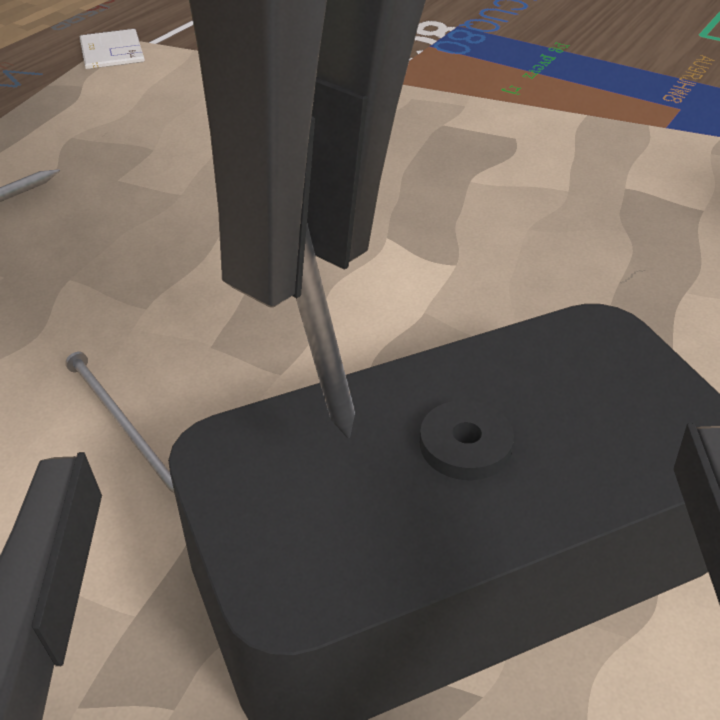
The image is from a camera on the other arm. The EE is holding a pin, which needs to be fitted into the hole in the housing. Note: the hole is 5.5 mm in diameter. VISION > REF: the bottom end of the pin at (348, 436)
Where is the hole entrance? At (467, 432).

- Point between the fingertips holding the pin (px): (297, 270)
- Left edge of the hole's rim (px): (452, 432)
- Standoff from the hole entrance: 10.1 mm
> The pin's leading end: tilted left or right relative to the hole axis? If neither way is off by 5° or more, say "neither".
Right
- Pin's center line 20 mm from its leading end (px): (327, 360)
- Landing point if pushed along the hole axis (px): (349, 475)
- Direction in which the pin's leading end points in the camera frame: [0.15, 0.65, 0.75]
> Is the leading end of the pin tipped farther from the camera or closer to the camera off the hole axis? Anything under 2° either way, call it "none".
Farther
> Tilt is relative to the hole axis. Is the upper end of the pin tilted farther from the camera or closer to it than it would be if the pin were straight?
closer
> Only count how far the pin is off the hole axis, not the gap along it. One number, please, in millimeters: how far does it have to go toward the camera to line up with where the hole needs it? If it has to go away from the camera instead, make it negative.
-11.8 mm
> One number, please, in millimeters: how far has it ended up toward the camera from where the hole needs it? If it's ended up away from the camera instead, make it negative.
+11.8 mm
